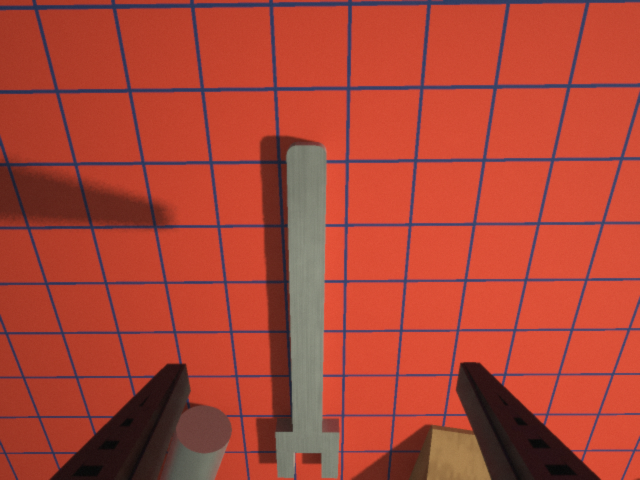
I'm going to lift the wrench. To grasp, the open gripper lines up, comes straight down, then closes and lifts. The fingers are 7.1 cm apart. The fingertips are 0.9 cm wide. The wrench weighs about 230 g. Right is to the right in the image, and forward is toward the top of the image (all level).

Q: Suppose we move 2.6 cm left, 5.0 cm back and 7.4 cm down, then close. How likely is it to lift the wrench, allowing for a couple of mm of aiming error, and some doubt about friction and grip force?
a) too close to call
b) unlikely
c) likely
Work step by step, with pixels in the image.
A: Open fingertips: (196, 350) and (341, 349)
Their height above the table: 0.5 cm
Way in: clear.
The fingers overlap it by 0.4 cm from their tips.
Width at the pads: 1.5 cm
Once gripped, the pads press on it head-on.
Weight: about 230 g
Center of mass: (307, 352), 0.2 cm horizontally from the middle of where it's gripped
The pads can hold that.
Answer: c

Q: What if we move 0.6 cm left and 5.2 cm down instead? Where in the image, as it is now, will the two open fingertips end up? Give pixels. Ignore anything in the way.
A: (214, 280) and (398, 280)

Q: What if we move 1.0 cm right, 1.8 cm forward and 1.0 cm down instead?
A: (229, 299) and (492, 298)
